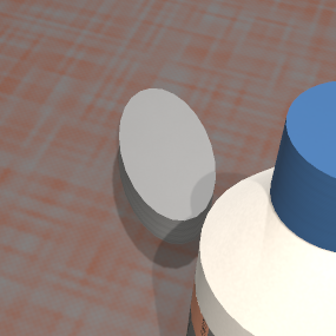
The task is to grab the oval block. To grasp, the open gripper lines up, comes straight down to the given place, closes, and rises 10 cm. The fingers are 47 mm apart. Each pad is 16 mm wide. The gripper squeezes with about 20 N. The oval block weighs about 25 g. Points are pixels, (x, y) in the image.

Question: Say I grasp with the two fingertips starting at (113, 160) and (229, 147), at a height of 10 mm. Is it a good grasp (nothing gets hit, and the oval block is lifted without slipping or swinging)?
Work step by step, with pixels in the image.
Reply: Way in: clear.
The fingers overlap it by 3 mm from their tips.
Width at the pads: 35 mm
Once gripped, the pads press on it head-on.
Weight: about 25 g
Center of mass: (165, 161), 0 mm horizontally from the middle of where it's gripped
The pads can hold that.
Answer: Yes.
